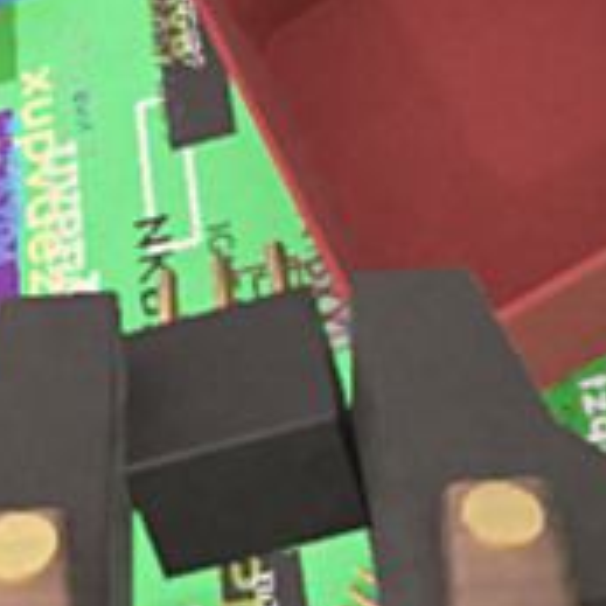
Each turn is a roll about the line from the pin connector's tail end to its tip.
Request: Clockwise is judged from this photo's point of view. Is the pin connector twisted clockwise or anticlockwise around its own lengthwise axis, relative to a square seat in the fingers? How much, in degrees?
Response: 13° anticlockwise

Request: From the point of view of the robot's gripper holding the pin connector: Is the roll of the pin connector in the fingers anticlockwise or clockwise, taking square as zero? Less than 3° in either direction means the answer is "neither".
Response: anticlockwise

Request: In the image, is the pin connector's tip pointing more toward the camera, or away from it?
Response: away

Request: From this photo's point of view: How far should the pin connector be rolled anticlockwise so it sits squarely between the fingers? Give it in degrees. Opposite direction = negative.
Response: -13

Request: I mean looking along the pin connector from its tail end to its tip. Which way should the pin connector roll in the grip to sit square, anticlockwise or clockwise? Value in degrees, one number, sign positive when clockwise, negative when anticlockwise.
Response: 13
